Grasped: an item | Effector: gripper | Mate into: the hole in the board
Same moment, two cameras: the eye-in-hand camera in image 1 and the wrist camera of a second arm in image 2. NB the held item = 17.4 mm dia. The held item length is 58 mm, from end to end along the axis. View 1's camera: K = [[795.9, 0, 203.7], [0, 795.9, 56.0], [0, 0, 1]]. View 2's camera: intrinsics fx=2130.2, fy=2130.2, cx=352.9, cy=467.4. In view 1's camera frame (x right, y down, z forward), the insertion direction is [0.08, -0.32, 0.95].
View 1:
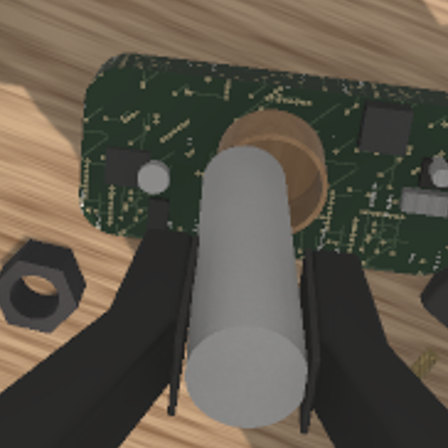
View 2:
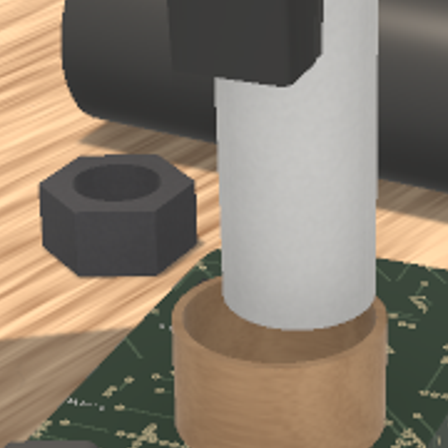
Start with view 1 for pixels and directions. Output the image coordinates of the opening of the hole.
[270, 186]
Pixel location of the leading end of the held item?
[244, 183]
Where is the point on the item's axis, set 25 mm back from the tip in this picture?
[244, 248]
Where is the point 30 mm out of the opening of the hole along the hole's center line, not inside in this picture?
[269, 267]
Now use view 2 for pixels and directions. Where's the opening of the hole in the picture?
[279, 315]
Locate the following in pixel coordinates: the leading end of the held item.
[299, 291]
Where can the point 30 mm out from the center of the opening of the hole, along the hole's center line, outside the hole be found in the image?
[277, 61]
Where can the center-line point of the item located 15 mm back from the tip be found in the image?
[297, 172]
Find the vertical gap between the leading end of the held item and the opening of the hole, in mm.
0.5
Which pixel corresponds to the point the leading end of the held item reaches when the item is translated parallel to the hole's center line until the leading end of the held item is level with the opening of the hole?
[299, 294]
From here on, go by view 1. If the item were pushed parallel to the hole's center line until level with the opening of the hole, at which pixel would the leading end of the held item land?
[244, 182]
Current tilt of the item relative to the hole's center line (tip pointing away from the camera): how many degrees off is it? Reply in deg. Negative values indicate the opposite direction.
0
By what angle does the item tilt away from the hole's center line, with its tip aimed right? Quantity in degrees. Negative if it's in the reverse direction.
-2
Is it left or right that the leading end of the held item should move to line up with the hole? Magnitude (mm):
5.5 mm right
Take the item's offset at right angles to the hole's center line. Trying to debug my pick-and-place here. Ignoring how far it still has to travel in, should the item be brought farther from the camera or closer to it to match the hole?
Farther
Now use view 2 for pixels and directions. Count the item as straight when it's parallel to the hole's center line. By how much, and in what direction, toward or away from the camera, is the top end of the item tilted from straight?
2° toward the camera
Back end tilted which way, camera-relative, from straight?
Toward the camera.
